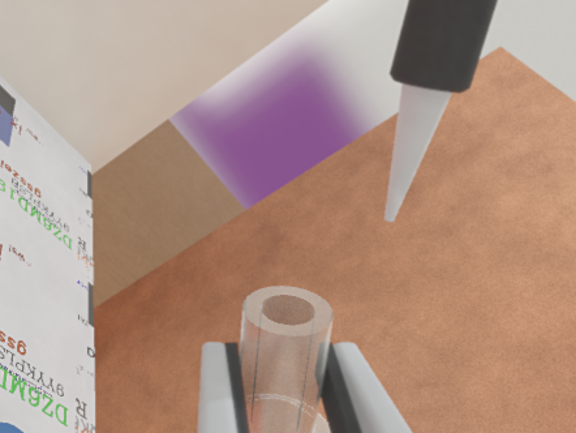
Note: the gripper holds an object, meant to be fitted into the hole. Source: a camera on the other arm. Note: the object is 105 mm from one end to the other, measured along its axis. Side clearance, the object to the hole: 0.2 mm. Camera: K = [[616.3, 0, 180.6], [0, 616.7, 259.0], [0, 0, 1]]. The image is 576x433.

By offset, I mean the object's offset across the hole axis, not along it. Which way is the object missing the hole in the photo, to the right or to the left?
It's missing it to the right.

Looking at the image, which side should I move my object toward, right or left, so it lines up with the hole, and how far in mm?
Left, 15.5 mm

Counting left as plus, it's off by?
-15.5 mm

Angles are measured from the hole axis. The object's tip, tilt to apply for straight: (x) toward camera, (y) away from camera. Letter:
y

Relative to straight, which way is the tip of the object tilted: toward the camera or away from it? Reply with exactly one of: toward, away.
toward

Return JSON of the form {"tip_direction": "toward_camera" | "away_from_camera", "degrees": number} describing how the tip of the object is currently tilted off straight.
{"tip_direction": "toward_camera", "degrees": 8}

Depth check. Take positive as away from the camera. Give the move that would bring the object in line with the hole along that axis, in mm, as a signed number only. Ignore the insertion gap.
-26.9

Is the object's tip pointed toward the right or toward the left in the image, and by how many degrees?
Toward the left, 5°
